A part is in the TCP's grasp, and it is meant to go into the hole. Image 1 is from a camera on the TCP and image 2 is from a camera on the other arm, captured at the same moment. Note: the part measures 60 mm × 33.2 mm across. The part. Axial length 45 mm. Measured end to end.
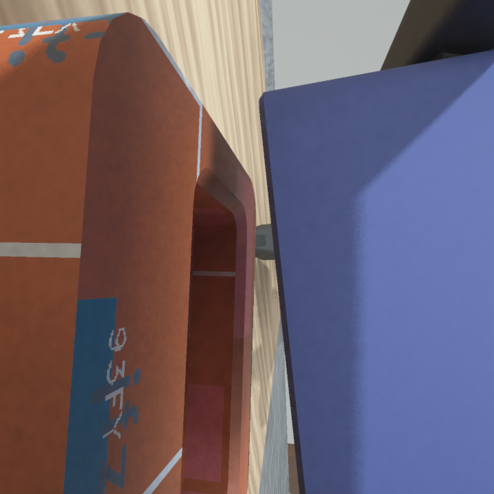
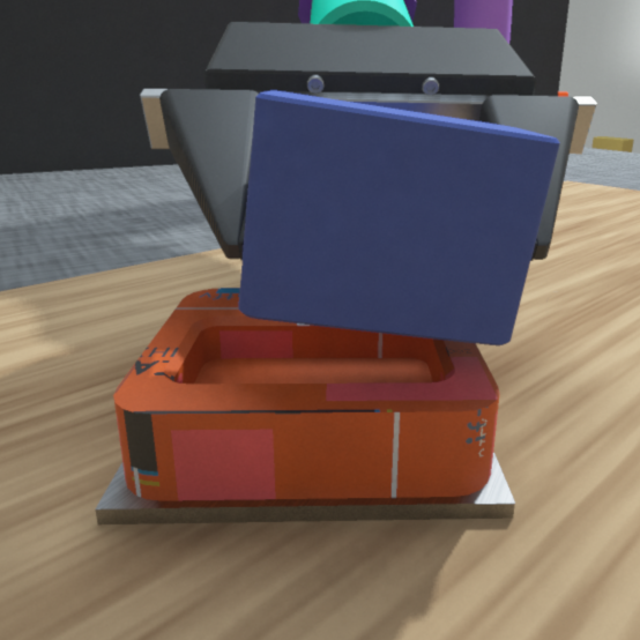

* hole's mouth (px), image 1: (222, 374)
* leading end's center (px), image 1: (287, 293)
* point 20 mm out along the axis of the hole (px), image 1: (341, 383)
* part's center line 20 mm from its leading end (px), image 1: (408, 281)
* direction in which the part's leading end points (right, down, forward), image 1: [-0.98, 0.11, 0.17]
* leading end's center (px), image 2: (373, 305)
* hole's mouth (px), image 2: (313, 345)
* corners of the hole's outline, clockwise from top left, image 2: (203, 318), (427, 318), (449, 378), (167, 379)
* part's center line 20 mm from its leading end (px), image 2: (386, 223)
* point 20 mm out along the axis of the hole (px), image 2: (312, 267)
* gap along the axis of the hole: 10.9 mm
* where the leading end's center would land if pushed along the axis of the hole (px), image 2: (372, 347)
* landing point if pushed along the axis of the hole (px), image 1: (226, 290)
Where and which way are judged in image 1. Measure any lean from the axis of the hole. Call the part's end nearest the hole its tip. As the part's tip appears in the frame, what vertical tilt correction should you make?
Tip tilted up
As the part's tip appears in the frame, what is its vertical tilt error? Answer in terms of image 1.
Tip tilted down
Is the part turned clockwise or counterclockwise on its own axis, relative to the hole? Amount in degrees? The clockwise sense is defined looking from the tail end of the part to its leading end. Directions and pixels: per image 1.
0.9° counterclockwise
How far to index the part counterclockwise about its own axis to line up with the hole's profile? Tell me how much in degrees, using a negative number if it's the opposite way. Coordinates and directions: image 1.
-0.9
